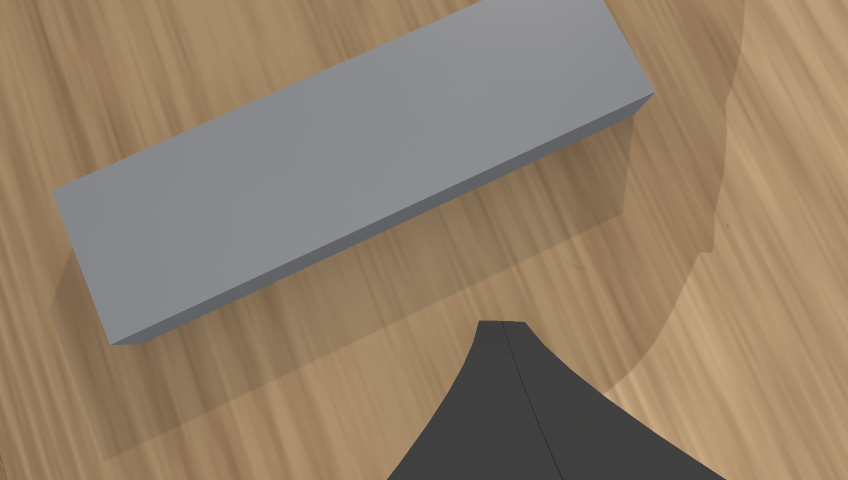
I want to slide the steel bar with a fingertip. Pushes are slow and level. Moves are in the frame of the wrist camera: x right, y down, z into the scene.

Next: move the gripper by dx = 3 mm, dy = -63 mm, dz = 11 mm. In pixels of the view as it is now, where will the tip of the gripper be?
[507, 89]

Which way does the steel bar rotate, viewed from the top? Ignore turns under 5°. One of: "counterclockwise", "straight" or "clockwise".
counterclockwise

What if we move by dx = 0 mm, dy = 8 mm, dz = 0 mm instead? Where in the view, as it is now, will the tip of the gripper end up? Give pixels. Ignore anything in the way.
[500, 357]
